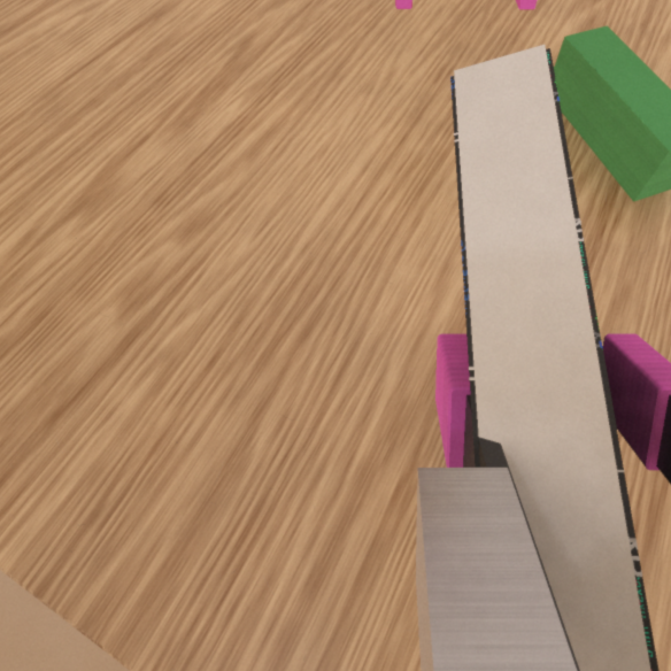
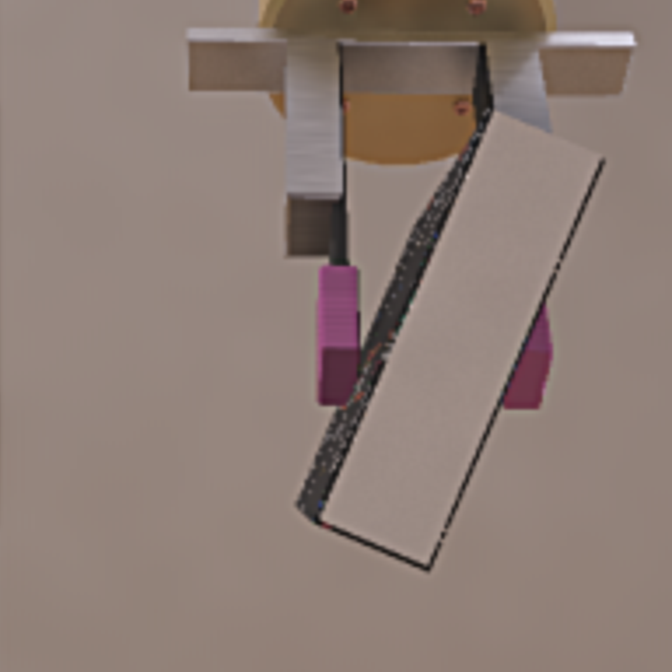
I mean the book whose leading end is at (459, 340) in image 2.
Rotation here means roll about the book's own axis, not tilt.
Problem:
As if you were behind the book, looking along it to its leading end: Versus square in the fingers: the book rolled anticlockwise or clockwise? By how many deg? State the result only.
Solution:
Anticlockwise, 22°

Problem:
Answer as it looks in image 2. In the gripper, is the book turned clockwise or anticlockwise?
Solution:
Clockwise

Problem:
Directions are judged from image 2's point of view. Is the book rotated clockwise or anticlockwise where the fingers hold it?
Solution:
Clockwise

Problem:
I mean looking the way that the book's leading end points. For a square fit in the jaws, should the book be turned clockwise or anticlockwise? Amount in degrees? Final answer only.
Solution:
Clockwise, 22°
